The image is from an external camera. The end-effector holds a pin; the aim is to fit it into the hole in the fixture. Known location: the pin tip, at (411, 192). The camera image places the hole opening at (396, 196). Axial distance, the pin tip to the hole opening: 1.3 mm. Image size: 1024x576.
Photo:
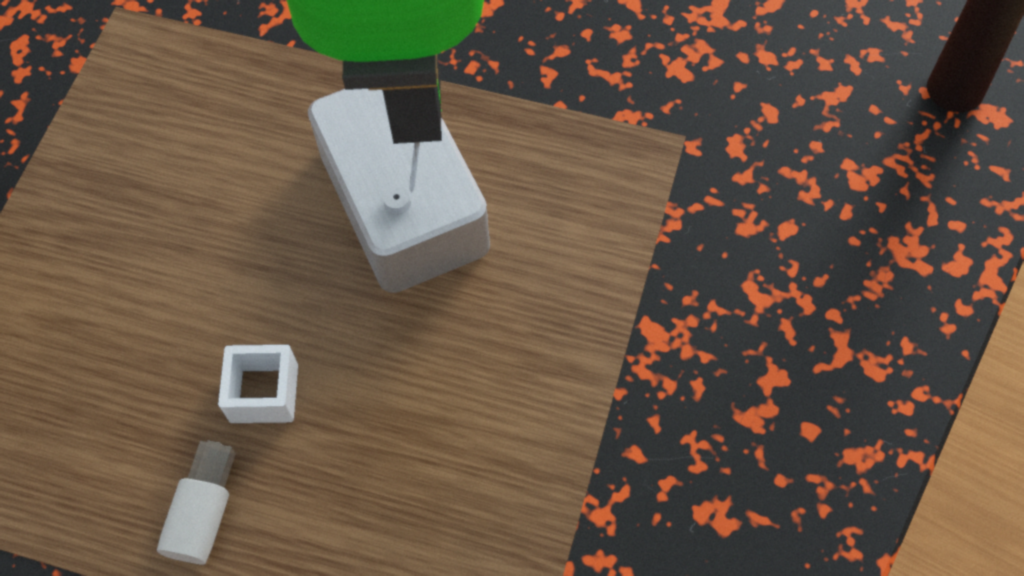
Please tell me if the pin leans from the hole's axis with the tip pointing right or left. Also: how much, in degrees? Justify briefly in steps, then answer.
Tip at (411, 192)
20 mm back along its center line: (414, 162)
If it were straight, that would be at (405, 162)
The difference has a component of 9.2 px right
At about 2.86 px/mm, that's 9.2 / 2.86 = 3.2 mm
Its upper end leans asin(3.2 / 20) = 9° that way, so its tip points left
=> 9 deg left
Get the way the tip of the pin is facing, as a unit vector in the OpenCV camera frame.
[-0.13, 0.46, 0.88]
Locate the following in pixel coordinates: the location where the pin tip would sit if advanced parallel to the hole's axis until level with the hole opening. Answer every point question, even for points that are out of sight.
(411, 194)
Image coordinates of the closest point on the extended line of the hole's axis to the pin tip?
(395, 194)
